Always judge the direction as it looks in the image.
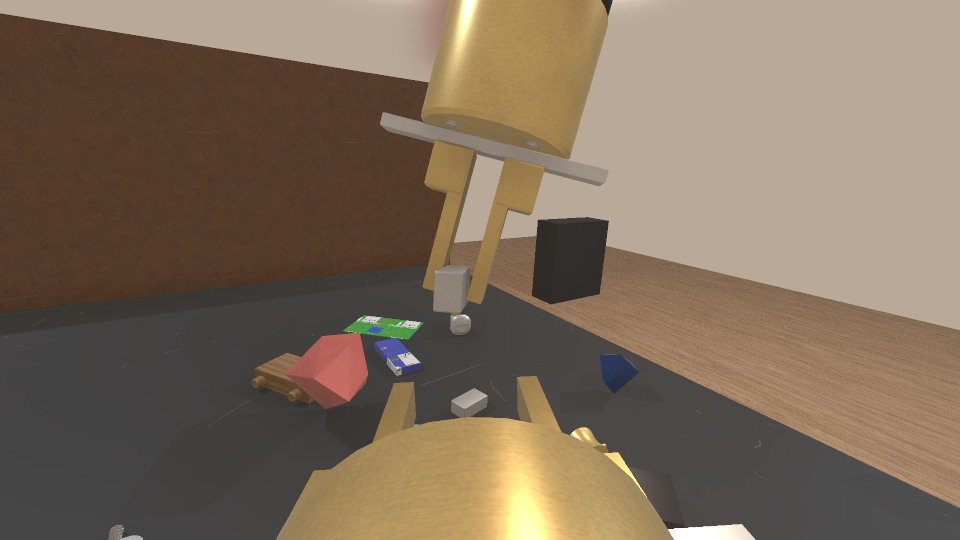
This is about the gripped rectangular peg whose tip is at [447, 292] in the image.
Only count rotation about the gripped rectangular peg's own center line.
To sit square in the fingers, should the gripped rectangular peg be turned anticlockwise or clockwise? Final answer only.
clockwise
